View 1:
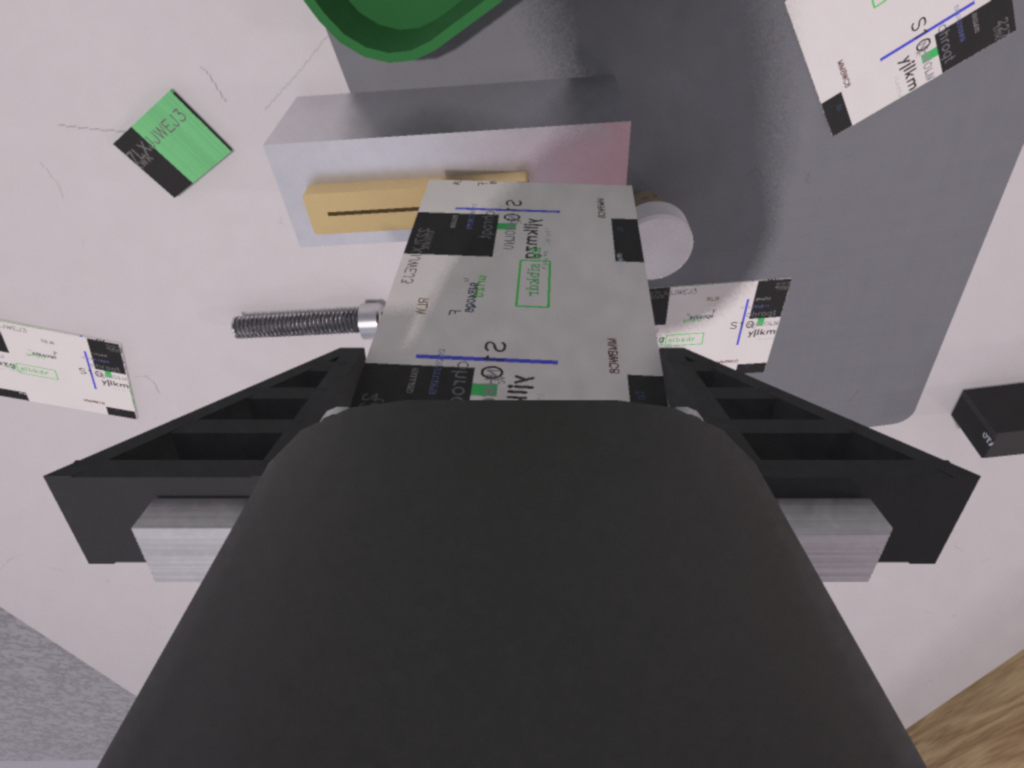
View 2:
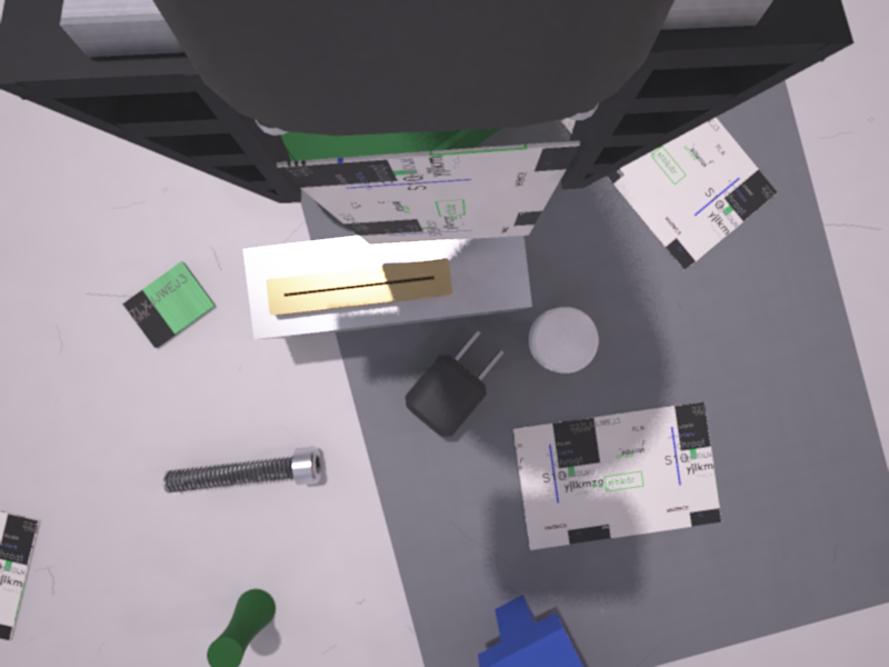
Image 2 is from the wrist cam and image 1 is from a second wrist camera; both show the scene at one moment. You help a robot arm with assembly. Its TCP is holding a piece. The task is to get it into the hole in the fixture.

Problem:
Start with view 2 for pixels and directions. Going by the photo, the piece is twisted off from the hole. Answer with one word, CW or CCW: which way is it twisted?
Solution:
CW
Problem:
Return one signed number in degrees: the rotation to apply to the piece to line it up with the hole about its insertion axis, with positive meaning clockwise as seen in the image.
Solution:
-4
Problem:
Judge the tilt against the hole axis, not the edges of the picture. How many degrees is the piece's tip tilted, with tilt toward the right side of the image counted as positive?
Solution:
4°
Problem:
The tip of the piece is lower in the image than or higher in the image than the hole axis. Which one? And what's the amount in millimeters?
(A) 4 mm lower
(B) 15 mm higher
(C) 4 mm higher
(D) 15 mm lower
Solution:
B
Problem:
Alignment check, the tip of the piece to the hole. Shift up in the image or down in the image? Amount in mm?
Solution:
15 mm down
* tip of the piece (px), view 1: x=529, y=183
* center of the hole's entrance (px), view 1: x=417, y=208
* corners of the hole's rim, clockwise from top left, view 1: x=330, y=212, x=505, y=201, x=506, y=205, x=331, y=216
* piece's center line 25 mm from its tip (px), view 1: x=525, y=233
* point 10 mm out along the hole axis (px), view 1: x=414, y=226
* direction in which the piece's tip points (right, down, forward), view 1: [0.07, -0.71, 0.70]
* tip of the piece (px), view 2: x=448, y=238
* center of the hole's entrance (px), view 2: x=359, y=286
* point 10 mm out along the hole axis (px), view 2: x=354, y=283
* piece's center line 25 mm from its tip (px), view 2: x=444, y=224
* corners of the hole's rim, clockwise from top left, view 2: x=286, y=292, x=431, y=276, x=431, y=279, x=286, y=296
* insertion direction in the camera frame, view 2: [-0.01, 0.00, 1.00]
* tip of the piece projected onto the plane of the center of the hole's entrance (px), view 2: x=447, y=244
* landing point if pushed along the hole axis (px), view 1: x=529, y=165
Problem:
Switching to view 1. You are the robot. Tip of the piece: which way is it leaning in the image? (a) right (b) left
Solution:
a
